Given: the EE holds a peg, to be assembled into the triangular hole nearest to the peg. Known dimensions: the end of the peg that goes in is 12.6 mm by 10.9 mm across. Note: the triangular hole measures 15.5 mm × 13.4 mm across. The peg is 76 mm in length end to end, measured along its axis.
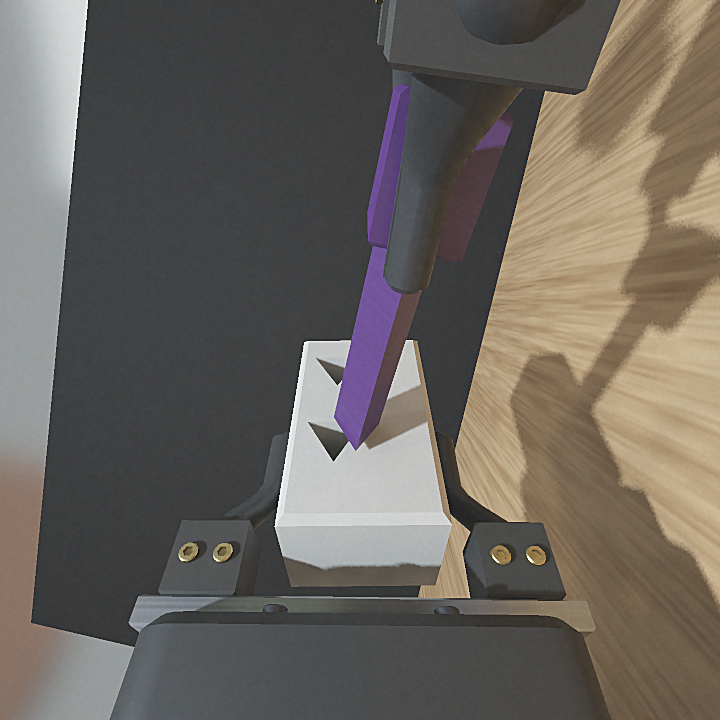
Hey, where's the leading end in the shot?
(356, 430)
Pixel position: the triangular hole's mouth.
(334, 434)
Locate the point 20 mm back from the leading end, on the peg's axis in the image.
(372, 372)
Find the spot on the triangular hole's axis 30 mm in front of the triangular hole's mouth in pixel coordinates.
(328, 346)
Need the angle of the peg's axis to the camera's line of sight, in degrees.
45
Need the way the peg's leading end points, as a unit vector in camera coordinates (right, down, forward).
[-0.20, 0.79, 0.58]
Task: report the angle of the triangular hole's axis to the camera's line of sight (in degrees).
40
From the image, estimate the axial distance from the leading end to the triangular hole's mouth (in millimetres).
1.6
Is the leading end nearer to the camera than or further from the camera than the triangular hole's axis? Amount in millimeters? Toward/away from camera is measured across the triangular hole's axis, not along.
0.4 mm nearer
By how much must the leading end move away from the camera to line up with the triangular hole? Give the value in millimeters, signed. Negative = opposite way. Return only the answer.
0.4
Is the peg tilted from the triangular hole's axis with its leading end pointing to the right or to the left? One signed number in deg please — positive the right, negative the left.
-12
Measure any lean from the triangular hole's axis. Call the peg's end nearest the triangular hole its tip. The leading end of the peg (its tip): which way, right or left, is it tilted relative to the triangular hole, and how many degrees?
Left, 12°
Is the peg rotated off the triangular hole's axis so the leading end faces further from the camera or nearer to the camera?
nearer
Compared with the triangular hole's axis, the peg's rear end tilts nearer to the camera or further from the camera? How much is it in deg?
3 degrees further
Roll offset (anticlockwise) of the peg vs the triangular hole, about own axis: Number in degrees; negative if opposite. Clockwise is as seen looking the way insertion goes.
-1
